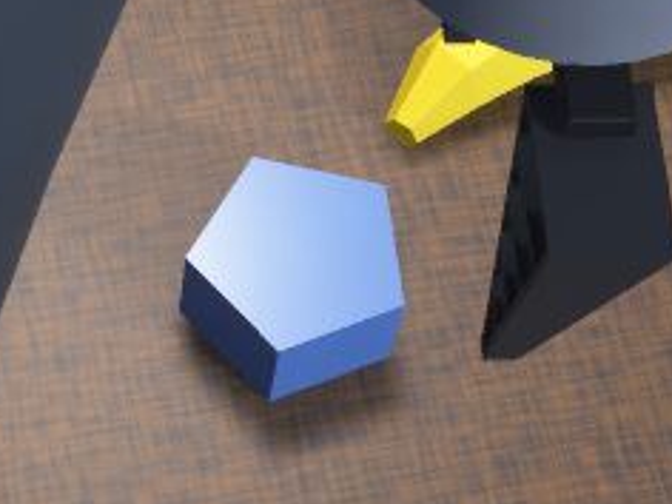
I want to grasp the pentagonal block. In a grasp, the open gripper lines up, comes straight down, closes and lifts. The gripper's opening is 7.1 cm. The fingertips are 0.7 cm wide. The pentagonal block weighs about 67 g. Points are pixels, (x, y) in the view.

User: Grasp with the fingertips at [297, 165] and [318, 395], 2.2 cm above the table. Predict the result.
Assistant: It's held firmly, and lifts cleanly.
